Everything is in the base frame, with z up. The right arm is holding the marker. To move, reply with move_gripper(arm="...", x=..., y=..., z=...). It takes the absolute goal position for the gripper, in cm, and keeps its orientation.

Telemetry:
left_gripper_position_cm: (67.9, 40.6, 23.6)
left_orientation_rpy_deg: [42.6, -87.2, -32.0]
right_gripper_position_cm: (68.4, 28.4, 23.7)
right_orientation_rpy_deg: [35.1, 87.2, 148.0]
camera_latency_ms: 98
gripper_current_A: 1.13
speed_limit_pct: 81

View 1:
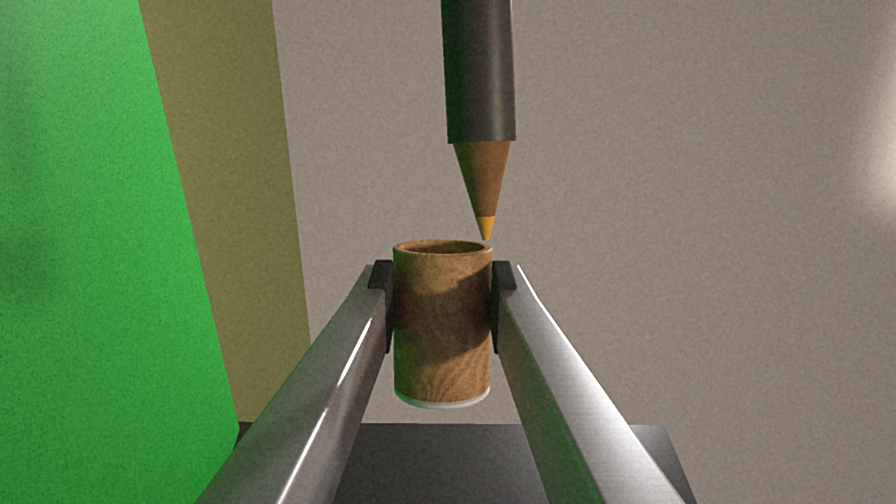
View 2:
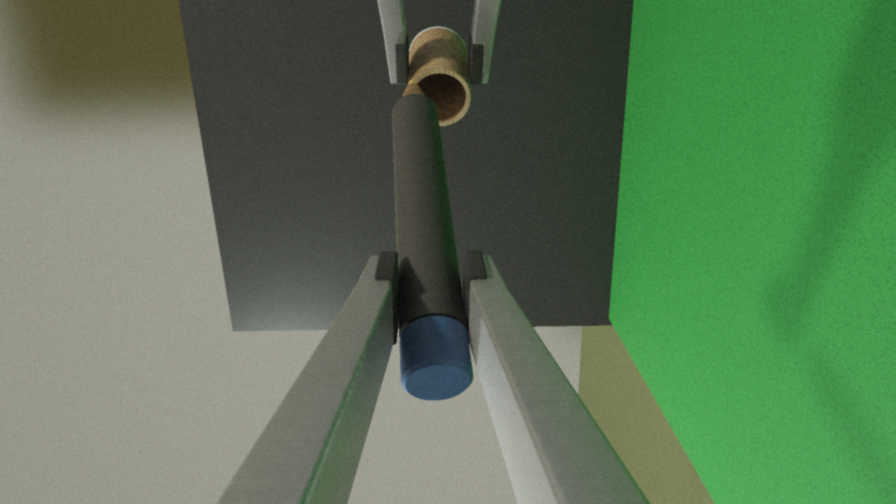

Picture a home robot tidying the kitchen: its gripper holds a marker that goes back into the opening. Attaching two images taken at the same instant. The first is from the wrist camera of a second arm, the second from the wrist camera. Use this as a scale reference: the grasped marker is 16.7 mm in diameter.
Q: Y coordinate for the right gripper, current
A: 28.4 cm
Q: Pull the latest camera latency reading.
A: 98 ms
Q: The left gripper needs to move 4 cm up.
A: move_gripper(arm="left", x=67.9, y=40.6, z=27.6)
